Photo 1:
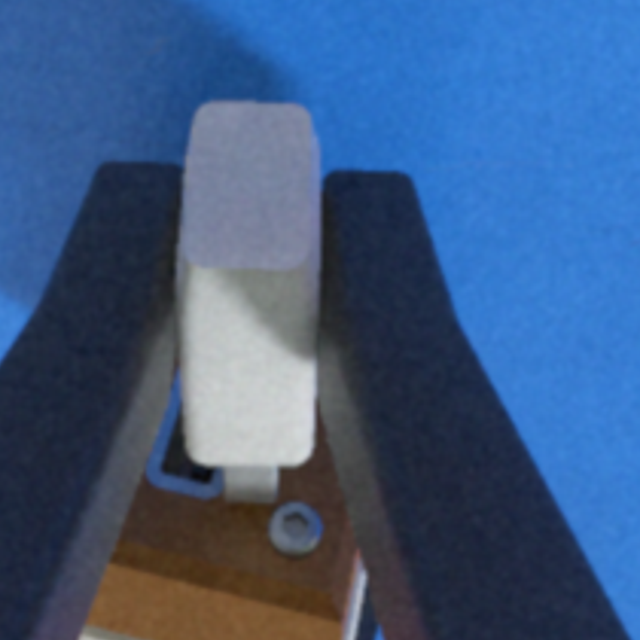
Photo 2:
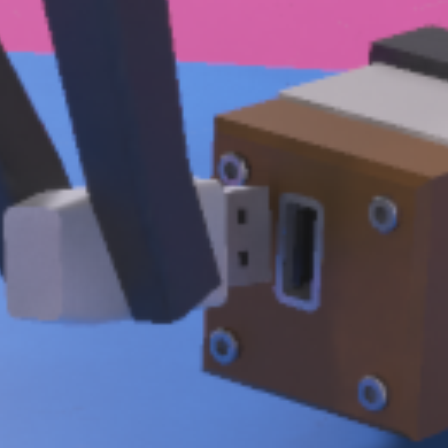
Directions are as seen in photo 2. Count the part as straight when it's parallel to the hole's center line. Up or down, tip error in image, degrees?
Down 7°
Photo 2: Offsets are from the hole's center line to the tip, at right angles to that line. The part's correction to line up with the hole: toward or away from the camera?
Toward
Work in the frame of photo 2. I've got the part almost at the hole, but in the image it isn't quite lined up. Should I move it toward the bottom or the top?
bottom
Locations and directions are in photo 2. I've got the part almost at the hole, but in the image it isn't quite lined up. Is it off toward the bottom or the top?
top
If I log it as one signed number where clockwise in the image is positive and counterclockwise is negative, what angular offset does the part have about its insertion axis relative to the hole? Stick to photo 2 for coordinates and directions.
-12°
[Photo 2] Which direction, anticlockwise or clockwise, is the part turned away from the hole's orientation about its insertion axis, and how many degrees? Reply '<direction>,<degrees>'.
anticlockwise,12
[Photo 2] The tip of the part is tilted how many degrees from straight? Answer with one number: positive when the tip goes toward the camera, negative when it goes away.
-4°
